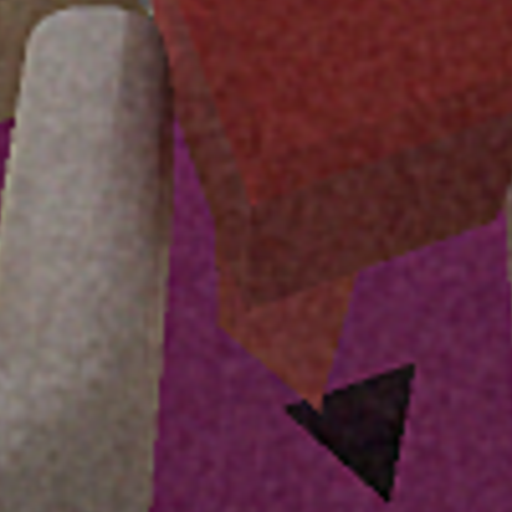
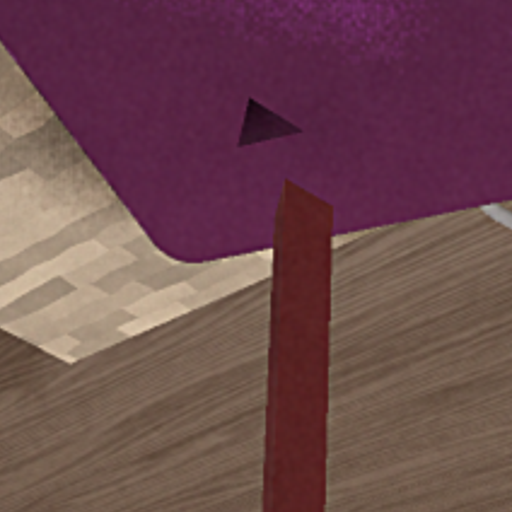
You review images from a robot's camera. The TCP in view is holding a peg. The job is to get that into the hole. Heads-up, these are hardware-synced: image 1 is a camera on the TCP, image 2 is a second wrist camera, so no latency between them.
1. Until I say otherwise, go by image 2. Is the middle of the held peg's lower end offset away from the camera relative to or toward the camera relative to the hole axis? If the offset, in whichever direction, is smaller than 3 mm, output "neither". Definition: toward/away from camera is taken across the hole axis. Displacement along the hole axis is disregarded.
Away
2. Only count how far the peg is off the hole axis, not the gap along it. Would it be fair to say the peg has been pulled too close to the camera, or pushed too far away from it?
pushed
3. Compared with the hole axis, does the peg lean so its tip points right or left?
Right
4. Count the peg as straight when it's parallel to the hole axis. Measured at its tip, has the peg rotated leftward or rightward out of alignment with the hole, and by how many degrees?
Rightward, 2°
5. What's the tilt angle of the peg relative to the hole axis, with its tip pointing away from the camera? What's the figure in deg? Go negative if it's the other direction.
1
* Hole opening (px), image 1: [362, 424]
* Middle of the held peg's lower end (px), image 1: [292, 338]
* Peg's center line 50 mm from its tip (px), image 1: [319, 179]
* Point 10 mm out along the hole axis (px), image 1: [363, 404]
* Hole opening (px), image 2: [263, 125]
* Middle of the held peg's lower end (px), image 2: [297, 199]
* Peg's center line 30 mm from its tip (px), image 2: [289, 434]
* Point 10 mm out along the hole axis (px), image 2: [263, 201]
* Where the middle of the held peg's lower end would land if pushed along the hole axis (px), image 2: [297, 149]
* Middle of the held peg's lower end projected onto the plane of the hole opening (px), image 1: [294, 355]
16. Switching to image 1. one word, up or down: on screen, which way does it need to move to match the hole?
down
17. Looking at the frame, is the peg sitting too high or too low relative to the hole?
Too high
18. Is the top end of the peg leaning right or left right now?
Right
